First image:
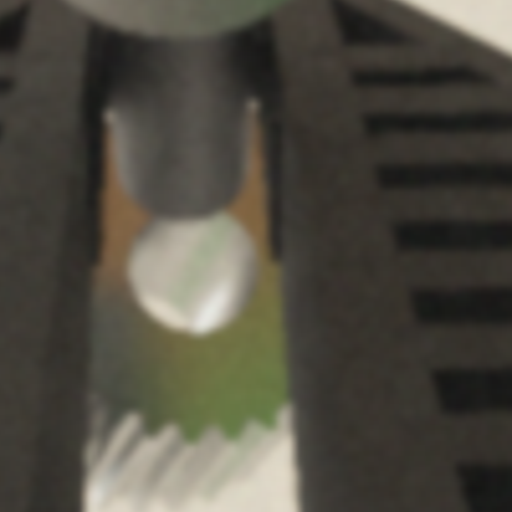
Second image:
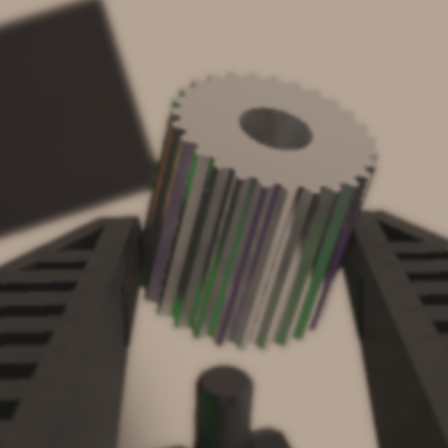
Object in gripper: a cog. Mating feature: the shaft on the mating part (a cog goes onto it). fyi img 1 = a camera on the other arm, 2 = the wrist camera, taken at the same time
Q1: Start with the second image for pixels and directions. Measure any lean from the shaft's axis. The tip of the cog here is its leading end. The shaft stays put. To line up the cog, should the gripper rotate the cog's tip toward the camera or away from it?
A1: Rotate the tip 1.6° away from the camera.
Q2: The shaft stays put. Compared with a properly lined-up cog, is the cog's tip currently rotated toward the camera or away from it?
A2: The tip is rotated 1.6° toward the camera.
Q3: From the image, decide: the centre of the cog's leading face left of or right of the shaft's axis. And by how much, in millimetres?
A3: right, 0.1 mm
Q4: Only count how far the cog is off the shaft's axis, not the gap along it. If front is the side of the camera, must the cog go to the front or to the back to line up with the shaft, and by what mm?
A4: To the back, 1.8 mm.
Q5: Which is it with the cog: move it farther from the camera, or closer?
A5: Move it farther from the camera, 1.8 mm.
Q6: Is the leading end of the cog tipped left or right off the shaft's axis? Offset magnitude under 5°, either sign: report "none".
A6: left
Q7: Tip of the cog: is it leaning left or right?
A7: Left.
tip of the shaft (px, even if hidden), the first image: (183, 162)
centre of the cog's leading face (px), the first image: (193, 266)
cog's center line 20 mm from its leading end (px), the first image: (146, 344)
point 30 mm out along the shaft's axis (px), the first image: (186, 284)
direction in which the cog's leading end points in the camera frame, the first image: [0.18, -0.34, -0.92]
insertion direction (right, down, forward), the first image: [0.01, -0.31, -0.95]
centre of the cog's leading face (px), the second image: (231, 283)
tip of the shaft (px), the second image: (225, 379)
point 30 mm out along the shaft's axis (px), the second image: (235, 197)
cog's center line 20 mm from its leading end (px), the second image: (270, 149)
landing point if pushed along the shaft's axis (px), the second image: (225, 389)
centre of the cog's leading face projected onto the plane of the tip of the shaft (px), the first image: (193, 190)
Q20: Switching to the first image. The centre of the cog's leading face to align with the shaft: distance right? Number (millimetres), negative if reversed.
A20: -0.5
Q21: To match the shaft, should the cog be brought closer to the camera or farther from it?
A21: Farther
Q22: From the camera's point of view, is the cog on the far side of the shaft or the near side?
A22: The near side
